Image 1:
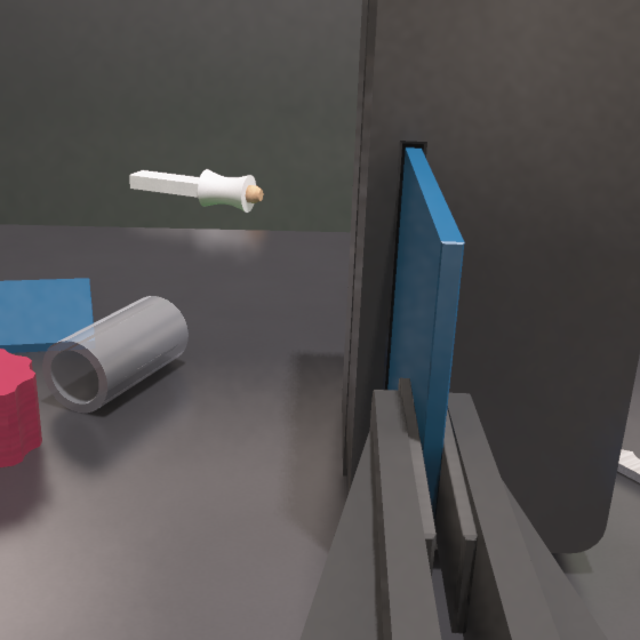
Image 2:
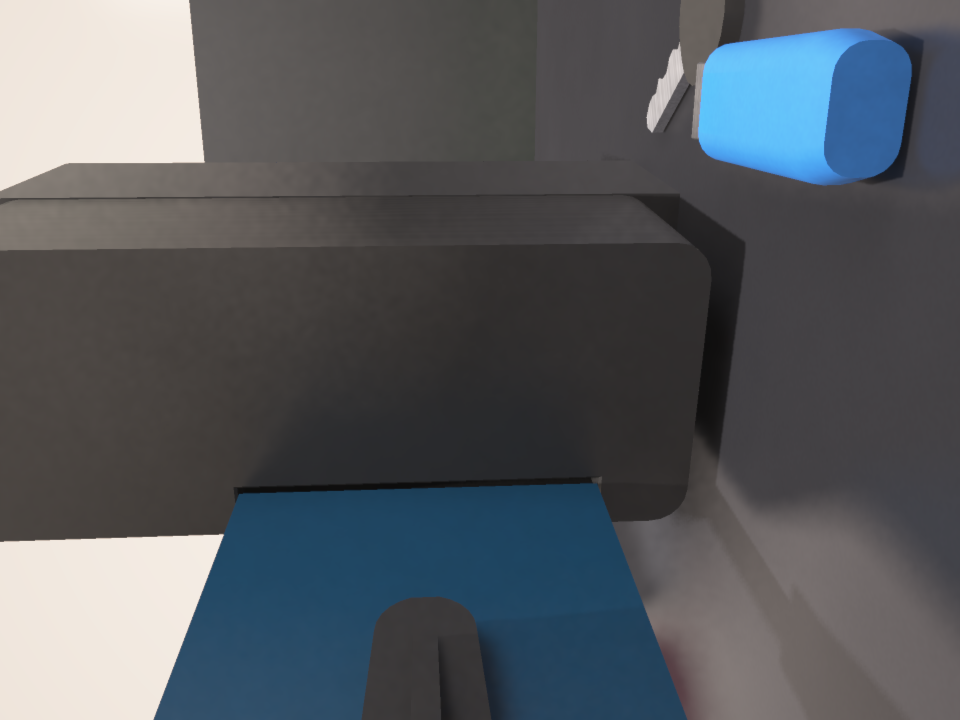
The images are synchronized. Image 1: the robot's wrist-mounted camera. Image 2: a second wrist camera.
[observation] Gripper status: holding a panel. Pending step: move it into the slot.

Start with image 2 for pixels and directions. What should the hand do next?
It's lined up and straight, so slide it straight in.
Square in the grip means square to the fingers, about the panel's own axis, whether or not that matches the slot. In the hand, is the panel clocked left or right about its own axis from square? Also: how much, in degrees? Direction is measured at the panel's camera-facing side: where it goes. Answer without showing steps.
0°
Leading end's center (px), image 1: [399, 324]
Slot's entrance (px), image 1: [399, 323]
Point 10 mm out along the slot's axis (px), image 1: [403, 343]
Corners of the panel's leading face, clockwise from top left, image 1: [405, 148], [421, 148], [395, 475], [381, 475]
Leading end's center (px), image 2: [420, 494]
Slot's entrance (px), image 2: [420, 493]
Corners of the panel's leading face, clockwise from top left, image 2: [239, 493], [596, 482], [595, 495], [241, 506]
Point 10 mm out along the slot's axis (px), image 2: [420, 524]
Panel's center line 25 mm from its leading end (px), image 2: [420, 581]
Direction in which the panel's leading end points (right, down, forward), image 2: [-0.07, -0.37, 0.92]
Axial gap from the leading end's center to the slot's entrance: 0.5 mm
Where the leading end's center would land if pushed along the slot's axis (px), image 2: [420, 493]
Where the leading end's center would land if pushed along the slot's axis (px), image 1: [399, 323]
